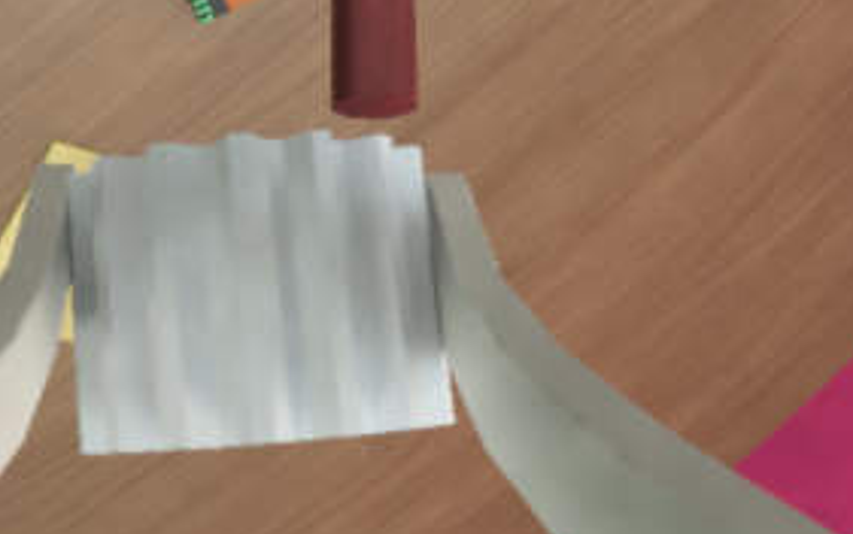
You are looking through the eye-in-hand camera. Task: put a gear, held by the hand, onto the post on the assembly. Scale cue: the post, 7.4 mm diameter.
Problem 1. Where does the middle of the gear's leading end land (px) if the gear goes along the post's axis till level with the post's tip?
(245, 108)
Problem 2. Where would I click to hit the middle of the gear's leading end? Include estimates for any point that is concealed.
(244, 175)
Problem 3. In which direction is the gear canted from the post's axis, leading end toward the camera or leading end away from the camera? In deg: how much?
0°
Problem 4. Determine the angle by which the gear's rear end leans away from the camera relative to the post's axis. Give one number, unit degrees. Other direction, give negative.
0
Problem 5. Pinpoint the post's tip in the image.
(374, 108)
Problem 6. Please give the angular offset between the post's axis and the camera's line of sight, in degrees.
75°
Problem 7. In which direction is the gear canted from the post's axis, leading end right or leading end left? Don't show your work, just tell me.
left
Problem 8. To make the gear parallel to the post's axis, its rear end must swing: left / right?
left
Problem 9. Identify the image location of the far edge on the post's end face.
(372, 119)
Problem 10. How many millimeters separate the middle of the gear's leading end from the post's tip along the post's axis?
5.9 mm
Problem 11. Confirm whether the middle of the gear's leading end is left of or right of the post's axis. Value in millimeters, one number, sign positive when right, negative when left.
-11.0
